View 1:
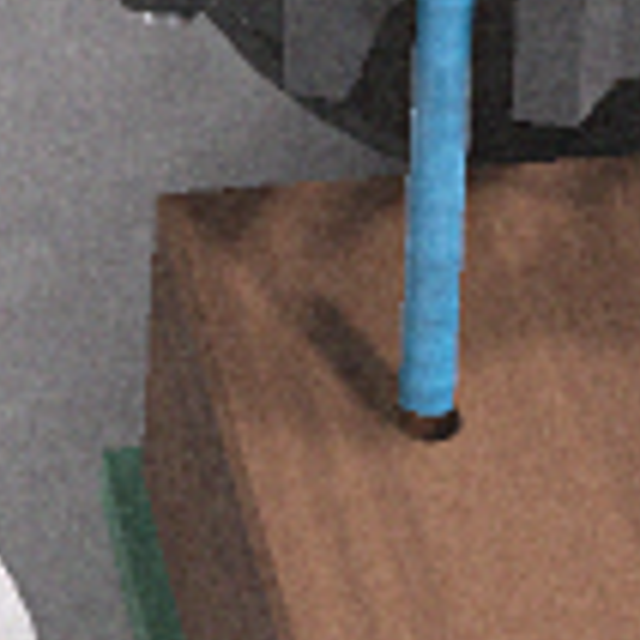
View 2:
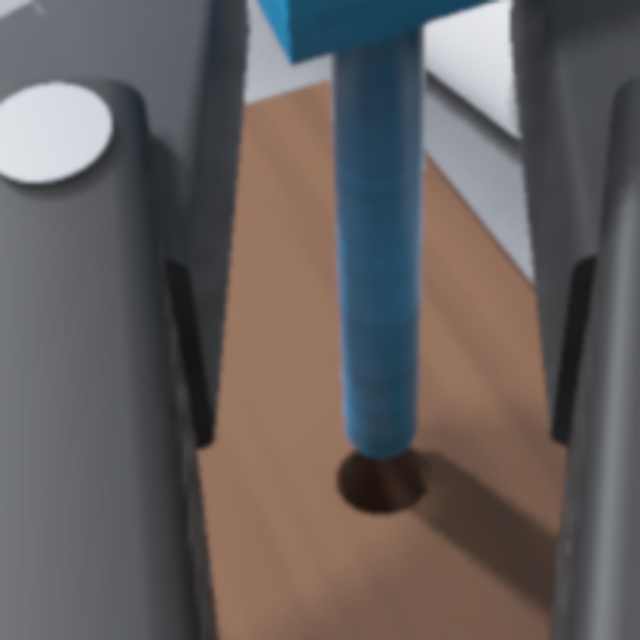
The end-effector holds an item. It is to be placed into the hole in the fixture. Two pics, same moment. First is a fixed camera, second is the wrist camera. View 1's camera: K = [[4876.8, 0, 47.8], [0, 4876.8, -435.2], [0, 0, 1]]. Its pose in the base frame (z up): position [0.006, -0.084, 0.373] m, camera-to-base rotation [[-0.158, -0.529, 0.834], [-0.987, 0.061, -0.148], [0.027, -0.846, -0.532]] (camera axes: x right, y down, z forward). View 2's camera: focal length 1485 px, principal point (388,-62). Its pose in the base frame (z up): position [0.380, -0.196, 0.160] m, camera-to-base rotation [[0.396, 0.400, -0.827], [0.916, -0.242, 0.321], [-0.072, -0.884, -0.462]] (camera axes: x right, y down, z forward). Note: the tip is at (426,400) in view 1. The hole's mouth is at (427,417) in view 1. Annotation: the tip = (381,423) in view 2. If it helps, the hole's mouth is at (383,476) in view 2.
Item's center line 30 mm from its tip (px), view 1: (441,80)
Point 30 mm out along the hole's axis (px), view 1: (451,147)
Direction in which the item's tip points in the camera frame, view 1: [-0.02, 0.95, 0.30]
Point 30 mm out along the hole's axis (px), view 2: (343,87)
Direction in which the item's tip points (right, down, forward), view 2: [0.00, 0.75, 0.67]
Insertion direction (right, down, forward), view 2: [0.07, 0.88, 0.46]
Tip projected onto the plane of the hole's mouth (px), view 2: (384,459)
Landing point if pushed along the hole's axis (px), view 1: (423,428)
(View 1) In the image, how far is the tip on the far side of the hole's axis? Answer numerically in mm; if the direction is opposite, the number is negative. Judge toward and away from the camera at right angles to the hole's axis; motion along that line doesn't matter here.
-1.4
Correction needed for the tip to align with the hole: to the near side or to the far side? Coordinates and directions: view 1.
Far side
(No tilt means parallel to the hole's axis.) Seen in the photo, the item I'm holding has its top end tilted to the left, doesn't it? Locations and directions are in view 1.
Yes
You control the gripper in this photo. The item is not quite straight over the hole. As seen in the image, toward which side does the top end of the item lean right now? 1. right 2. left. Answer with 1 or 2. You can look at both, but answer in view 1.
2
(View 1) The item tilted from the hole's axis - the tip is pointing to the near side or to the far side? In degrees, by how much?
Near side, 15°
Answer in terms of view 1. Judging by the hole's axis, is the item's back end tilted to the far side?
Yes
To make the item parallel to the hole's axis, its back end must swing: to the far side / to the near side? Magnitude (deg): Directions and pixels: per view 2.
Far side, 14°
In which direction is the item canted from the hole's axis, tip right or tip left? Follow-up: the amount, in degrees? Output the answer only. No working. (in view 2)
Left, 3°
